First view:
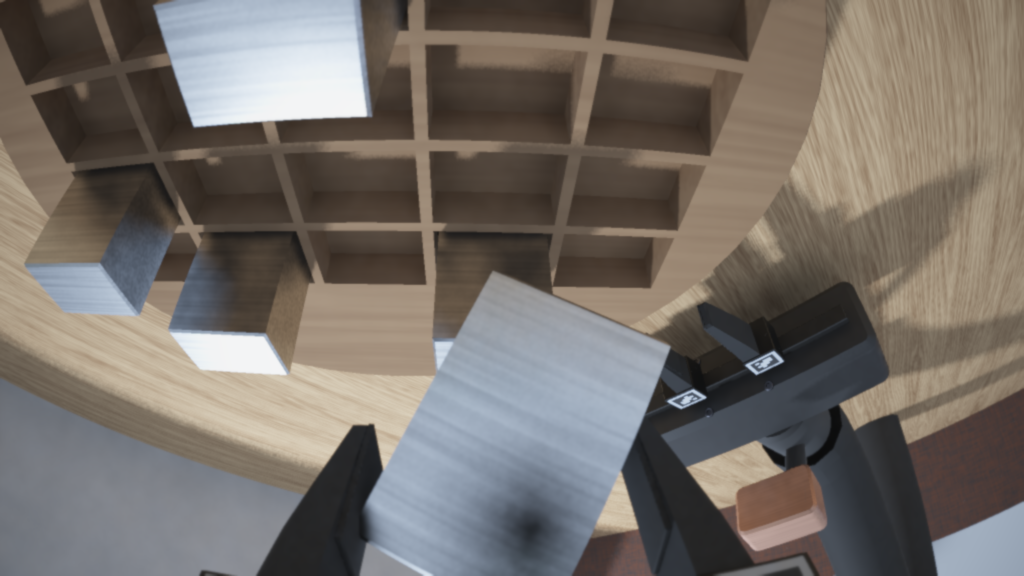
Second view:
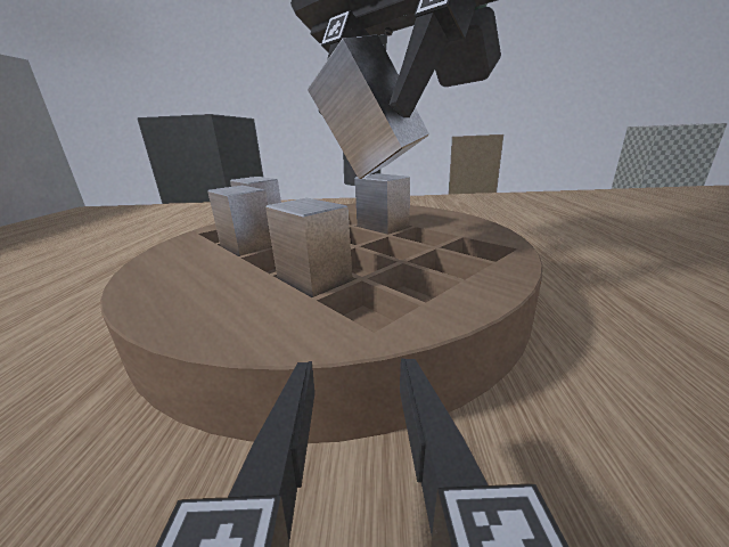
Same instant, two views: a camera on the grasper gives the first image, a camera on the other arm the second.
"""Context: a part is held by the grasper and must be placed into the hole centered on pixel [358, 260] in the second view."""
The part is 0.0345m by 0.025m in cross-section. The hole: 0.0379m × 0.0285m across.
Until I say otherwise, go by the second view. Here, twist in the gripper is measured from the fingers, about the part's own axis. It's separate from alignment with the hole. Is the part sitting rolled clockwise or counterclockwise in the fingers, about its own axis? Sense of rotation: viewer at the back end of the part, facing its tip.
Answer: counterclockwise
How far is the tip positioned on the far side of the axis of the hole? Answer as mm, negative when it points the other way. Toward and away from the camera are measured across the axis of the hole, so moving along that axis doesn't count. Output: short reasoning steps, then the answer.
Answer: The second view: tip at (393,158), hole at (358,260)
The first view: tip at (576,328), hole at (496,190)
Let g be the gap along the axis, d the offset away from the second view's camera, and s the offset to the right in the second view
s ≈ 21.3 mm
In the second view it looks 52.7 mm out along the axis: 0.93 g + 0.36 d - 0.02 s = 52.7
In the first view it looks 27.4 mm out along the axis: 0.68 g - 0.55 d - 0.49 s = 27.4
Solving: g = 56.6 mm, d = 1.2 mm
Answer: 1.2
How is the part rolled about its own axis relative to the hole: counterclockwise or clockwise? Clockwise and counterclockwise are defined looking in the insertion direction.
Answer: counterclockwise
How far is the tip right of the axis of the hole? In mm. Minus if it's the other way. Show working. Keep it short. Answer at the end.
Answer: Tip at (393,158), hole at (358,260)
Gap along the axis ≈ 56.7 mm
Pushed straight in, it lands at (393,258)
Its miss has a component of 35.7 px right
Scale that way ≈ 1.67 px/mm
Offset = 35.7 / 1.67 = 21.4 mm
Answer: 21.4
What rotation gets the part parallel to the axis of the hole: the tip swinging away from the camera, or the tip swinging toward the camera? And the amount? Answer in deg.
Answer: away, 11°
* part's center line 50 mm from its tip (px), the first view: (461,562)
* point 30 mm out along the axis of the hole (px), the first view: (498,271)
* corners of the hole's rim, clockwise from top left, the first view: (428,150), (568,155), (554,225), (432,223)
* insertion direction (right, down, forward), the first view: [-0.04, -0.81, 0.59]
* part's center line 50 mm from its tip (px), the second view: (343,67)
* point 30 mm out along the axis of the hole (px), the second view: (355,210)
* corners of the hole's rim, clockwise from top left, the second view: (320,259), (355,247), (398,261), (362,276)
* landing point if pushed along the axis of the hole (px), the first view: (551,148)
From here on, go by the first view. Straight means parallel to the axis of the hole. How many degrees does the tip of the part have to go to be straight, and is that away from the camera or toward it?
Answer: 10°, away from the camera
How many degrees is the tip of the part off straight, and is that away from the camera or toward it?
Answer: 10°, toward the camera
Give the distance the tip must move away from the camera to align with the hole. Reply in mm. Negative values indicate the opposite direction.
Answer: 13.8
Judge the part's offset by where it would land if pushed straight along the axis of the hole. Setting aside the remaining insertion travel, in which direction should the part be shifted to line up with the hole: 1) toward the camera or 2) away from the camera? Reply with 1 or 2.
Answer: 2
